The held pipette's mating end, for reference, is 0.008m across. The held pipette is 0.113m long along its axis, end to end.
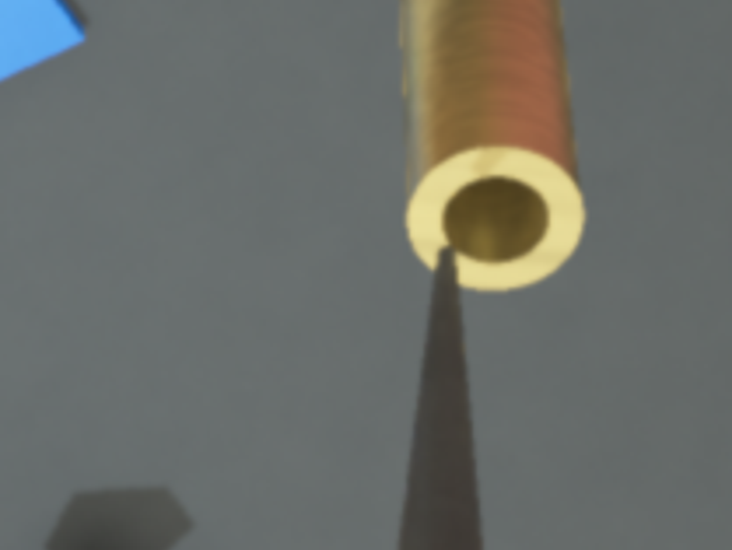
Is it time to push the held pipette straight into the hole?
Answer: No. Tilt the held pipette's back end 2 degrees right and 7 degrees to the far side, pivoting on its leading end. Move the held pipette 4 mm right and 2 mm to the far side. Then guide it straight in.
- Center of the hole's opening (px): (495, 220)
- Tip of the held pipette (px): (446, 254)
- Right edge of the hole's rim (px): (550, 217)
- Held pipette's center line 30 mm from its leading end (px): (441, 490)
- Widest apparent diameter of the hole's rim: 109 px
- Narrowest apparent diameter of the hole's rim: 88 px
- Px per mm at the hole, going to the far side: 9.8
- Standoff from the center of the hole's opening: 6 mm
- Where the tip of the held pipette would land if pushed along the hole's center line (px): (444, 202)
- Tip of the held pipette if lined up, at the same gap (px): (499, 272)
